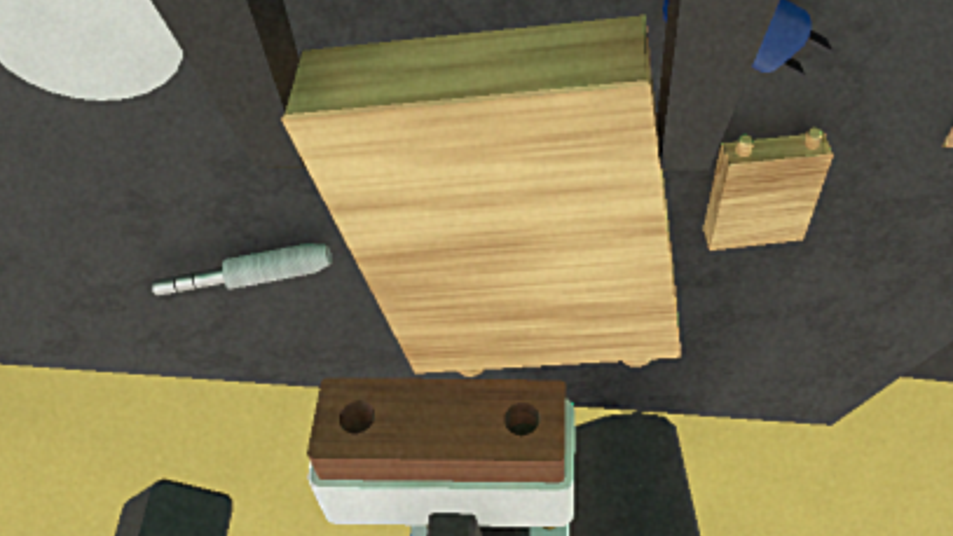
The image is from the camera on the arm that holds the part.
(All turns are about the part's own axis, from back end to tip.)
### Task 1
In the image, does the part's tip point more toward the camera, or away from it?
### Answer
away
